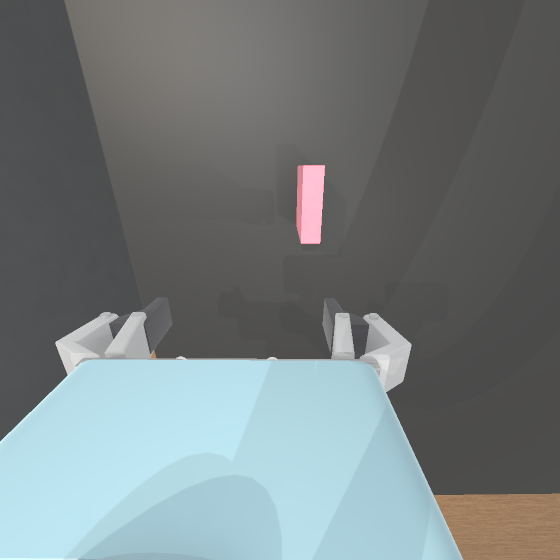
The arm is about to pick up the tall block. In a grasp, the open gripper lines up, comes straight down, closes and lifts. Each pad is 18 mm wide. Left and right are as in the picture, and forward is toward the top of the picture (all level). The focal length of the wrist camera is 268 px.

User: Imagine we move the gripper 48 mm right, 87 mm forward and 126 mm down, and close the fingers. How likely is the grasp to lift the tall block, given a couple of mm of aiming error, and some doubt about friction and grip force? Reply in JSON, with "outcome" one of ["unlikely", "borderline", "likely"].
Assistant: {"outcome": "likely"}
